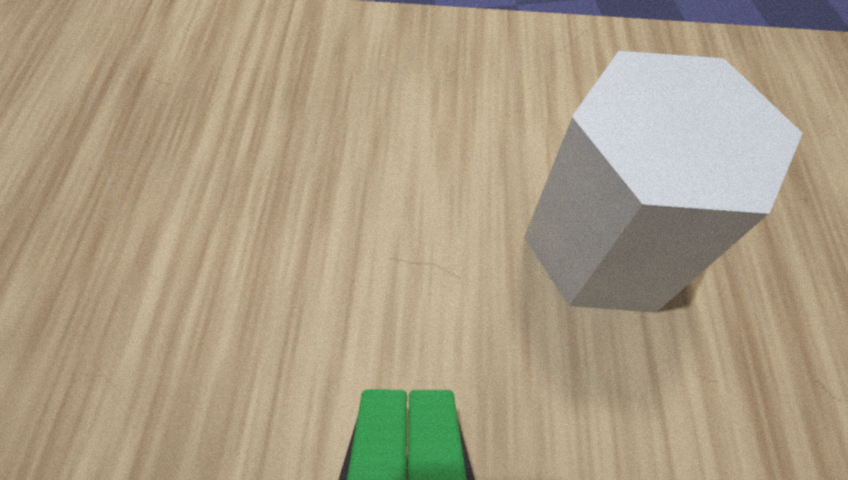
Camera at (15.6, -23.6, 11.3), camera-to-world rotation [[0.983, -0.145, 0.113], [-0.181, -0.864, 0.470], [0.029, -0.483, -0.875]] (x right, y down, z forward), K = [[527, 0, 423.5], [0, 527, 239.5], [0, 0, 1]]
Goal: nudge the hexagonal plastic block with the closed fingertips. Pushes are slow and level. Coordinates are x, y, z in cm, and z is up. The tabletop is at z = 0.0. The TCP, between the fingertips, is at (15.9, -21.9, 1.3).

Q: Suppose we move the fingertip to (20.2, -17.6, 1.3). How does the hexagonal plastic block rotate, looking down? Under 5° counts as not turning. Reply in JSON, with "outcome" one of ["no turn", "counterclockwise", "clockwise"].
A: {"outcome": "clockwise"}

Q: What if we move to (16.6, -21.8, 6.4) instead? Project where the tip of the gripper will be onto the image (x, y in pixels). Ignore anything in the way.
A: (475, 305)

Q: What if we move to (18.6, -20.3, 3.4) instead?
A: (548, 269)
